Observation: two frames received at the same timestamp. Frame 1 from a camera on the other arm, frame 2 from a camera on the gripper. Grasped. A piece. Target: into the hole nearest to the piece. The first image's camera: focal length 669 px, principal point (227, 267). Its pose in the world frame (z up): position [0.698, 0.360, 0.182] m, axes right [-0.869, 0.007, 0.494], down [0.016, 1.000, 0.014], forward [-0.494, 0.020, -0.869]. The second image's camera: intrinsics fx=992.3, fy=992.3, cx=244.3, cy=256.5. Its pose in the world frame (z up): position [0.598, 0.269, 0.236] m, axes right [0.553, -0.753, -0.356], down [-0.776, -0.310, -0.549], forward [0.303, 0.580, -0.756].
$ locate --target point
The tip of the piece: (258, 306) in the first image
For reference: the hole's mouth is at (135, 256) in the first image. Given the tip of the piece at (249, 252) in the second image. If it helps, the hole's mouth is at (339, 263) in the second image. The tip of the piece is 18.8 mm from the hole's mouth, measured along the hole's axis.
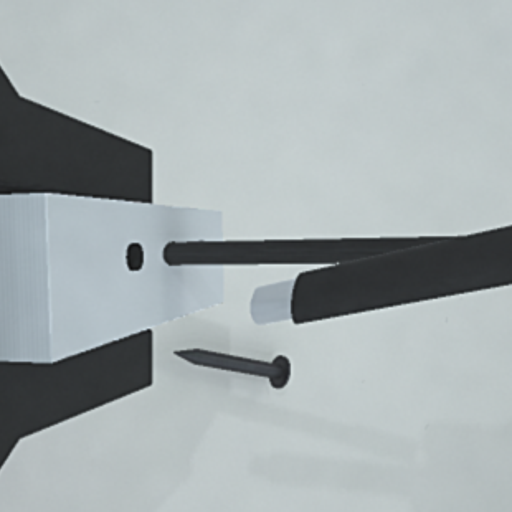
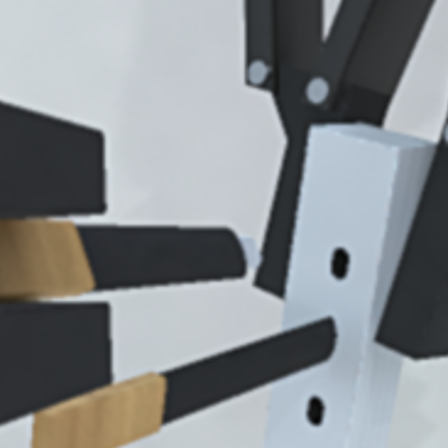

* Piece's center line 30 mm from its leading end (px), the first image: (495, 257)
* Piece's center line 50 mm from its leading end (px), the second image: (81, 258)
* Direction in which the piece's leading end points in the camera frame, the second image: [0.42, -0.02, 0.91]
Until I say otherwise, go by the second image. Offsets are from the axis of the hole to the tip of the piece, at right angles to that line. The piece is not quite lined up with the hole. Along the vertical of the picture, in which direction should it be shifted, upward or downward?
Downward
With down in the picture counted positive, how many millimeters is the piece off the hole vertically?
-5.7 mm
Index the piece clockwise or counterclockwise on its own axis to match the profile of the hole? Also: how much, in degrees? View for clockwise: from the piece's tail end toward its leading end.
Clockwise, 36°
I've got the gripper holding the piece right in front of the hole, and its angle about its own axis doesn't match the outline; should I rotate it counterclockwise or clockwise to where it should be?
Rotate it 36° clockwise.
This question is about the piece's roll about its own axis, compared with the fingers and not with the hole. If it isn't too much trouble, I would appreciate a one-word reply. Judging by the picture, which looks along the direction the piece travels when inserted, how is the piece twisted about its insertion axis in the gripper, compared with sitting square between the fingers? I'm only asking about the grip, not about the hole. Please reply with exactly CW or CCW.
CCW
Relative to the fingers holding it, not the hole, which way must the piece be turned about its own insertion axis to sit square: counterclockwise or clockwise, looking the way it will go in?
Clockwise
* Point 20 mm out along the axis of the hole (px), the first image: (270, 254)
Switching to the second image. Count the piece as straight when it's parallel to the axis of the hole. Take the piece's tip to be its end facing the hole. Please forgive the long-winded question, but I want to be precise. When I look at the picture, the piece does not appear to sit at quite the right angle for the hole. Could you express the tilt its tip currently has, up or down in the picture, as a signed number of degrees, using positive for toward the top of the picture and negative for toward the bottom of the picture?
-4°
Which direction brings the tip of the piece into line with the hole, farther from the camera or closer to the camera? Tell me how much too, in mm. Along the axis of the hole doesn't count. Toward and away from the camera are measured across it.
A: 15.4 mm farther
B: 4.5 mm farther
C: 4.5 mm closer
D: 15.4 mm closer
C
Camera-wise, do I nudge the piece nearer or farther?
nearer
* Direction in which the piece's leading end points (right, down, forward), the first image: [-0.86, 0.21, 0.46]
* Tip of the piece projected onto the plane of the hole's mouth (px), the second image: (313, 238)
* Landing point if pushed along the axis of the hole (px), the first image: (127, 305)
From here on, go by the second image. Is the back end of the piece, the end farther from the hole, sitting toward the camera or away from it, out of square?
Toward the camera
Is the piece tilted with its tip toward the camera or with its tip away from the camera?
It's tilted 16° with its tip away from the camera.
